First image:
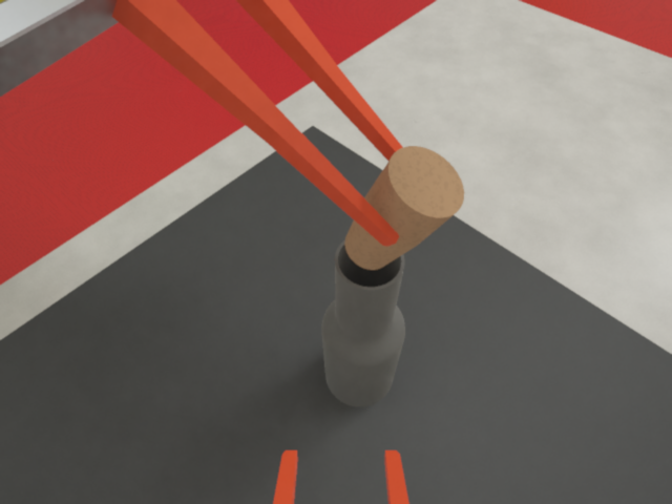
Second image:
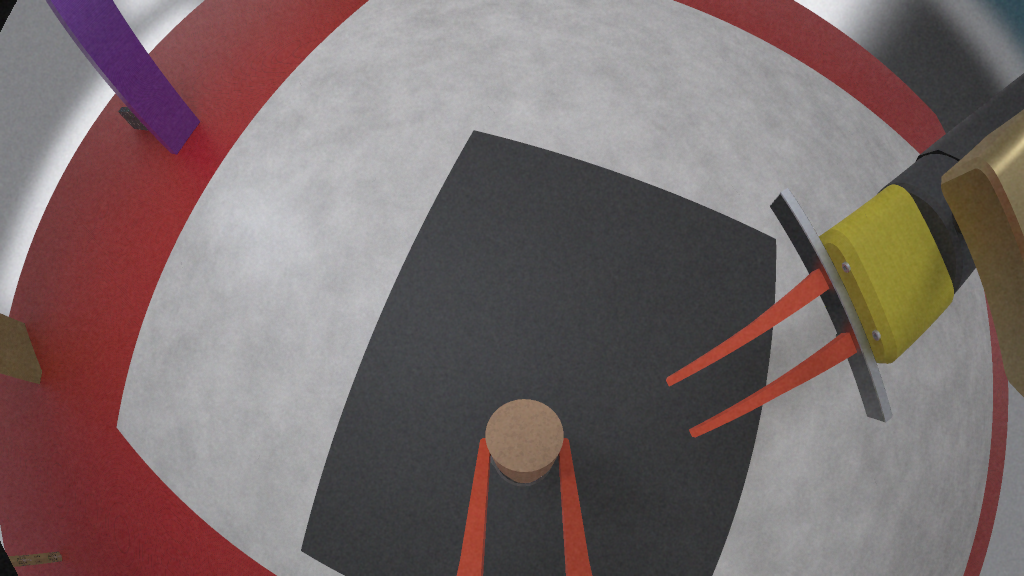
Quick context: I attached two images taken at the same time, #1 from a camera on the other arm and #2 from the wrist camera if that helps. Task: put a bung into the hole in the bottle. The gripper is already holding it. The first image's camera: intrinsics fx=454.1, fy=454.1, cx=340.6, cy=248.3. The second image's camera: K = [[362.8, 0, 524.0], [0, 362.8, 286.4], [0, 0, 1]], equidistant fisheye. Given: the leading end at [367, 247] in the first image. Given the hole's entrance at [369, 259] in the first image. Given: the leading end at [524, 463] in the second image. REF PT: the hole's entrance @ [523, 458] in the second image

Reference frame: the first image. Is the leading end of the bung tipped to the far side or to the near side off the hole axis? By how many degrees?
far side, 4°
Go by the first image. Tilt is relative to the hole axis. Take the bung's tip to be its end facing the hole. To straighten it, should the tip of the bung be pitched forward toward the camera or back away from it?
The tip should be pitched forward toward the camera.
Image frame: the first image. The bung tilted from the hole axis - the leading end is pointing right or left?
left
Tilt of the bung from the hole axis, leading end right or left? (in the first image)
left
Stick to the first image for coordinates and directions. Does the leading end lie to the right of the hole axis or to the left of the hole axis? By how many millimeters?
left, 1.0 mm
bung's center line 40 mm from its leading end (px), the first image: [421, 186]
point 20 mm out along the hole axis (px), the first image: [372, 227]
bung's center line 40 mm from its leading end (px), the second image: [524, 437]
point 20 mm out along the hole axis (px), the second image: [525, 465]
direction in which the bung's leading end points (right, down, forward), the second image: [0.00, 0.65, 0.76]
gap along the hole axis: 7.7 mm
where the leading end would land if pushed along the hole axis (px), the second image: [523, 460]
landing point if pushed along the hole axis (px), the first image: [367, 258]
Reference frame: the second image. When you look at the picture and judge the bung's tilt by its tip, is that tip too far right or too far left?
The tip is too far right.
